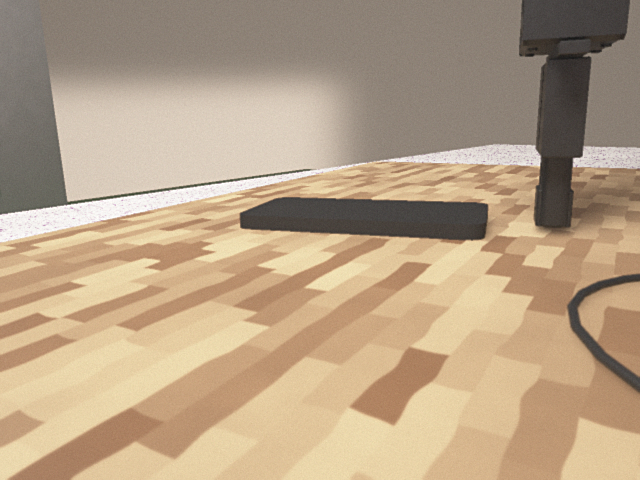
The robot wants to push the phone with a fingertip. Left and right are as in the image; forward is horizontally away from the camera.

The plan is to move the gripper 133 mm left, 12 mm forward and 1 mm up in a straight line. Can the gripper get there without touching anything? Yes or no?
No
